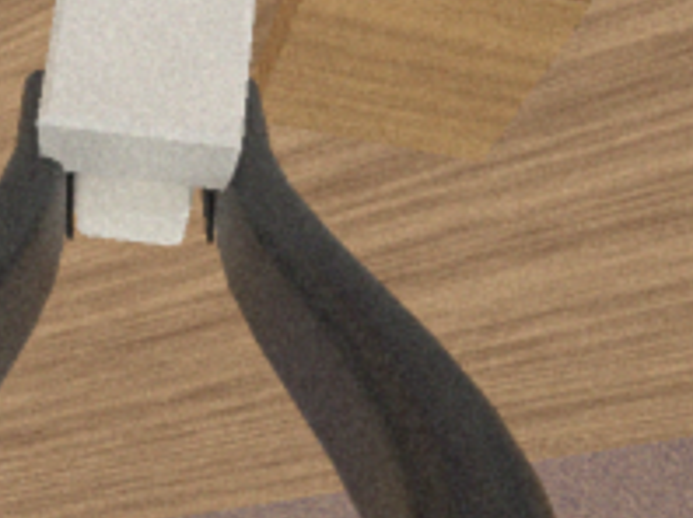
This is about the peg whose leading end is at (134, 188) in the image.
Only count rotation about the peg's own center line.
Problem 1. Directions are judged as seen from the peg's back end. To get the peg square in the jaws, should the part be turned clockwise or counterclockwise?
Counterclockwise
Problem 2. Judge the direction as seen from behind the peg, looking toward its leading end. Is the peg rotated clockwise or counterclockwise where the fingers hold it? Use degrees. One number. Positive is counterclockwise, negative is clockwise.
-6.0
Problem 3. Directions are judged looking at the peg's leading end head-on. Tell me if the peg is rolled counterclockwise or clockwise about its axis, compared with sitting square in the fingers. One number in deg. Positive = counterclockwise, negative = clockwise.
6.0
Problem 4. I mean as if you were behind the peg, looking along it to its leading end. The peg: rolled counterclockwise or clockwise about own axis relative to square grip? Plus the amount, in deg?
Clockwise, 6.0°
